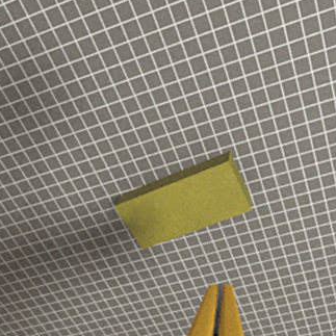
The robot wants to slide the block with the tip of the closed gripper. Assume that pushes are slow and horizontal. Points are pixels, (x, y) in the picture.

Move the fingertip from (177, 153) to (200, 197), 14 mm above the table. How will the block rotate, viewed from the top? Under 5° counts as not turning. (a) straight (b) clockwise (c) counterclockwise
b
